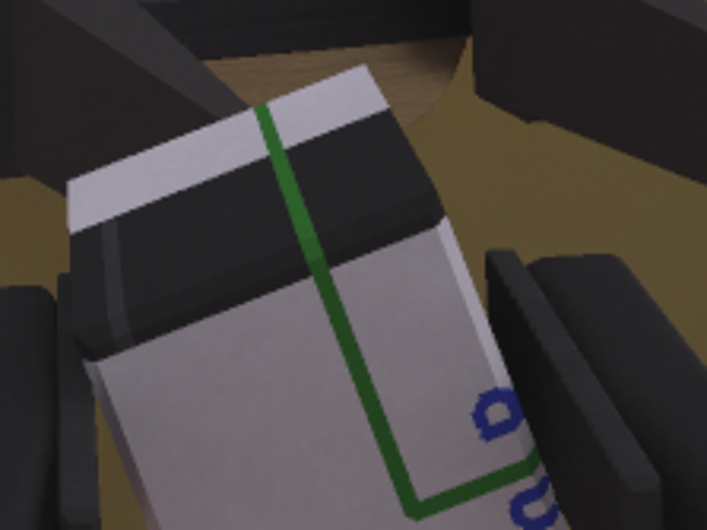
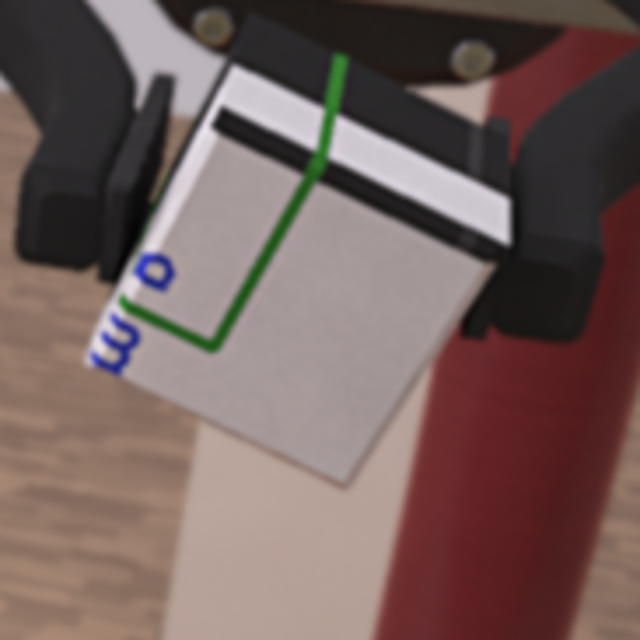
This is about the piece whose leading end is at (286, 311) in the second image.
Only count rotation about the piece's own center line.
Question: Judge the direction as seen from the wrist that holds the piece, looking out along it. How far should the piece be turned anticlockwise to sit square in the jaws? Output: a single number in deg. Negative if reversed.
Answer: -18.5
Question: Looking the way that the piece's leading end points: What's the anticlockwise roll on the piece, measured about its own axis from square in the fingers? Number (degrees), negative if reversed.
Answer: 18.5
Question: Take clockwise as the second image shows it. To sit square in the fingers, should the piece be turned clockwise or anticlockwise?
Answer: Anticlockwise
